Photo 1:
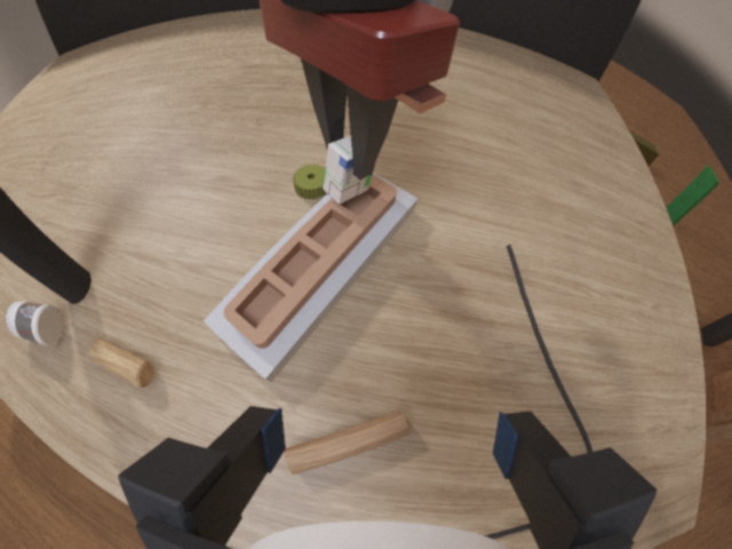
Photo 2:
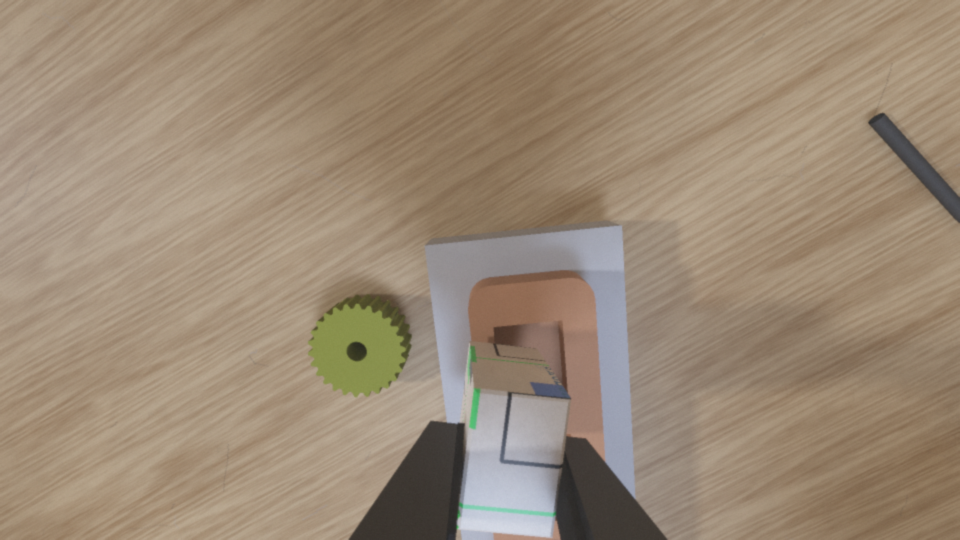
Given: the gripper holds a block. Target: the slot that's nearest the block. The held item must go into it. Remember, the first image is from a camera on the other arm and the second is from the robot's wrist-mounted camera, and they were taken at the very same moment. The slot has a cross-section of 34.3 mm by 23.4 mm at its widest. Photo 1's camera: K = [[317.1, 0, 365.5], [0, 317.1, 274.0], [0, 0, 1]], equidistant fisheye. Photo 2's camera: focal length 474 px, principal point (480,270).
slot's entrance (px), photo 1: (359,197)
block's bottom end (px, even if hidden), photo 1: (345,189)
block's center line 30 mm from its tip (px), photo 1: (350,164)
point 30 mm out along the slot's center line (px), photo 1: (361,174)
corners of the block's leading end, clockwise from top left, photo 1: (324,189), (352,176), (366,190), (339,204)
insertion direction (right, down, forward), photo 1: [-0.06, 0.44, 0.90]
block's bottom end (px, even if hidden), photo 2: (496,393)
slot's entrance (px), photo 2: (532,371)
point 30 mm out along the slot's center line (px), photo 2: (541,413)
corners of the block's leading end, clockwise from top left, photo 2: (471,343), (533,349), (521,442), (460,435)
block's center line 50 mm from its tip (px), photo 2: (513,464)
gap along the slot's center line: 6 mm
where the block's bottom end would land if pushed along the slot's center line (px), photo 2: (496,385)
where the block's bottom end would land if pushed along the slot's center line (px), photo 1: (345,193)
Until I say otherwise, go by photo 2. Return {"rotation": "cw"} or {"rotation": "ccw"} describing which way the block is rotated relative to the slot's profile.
{"rotation": "cw"}
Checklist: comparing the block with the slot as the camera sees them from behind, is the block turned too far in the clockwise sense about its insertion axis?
Yes
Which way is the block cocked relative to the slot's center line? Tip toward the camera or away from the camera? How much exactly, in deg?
away, 6 degrees
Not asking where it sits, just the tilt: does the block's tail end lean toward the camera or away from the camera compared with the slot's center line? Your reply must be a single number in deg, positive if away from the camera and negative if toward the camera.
-6
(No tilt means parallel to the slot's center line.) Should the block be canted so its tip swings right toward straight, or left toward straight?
Right
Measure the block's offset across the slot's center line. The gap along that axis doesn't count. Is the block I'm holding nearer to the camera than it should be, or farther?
It's farther than it should be.
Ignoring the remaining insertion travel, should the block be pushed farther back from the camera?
No.
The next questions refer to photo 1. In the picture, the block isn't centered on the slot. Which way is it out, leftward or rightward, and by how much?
Leftward, 13 mm
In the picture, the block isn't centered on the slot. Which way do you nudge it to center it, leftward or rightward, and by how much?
Rightward, 13 mm
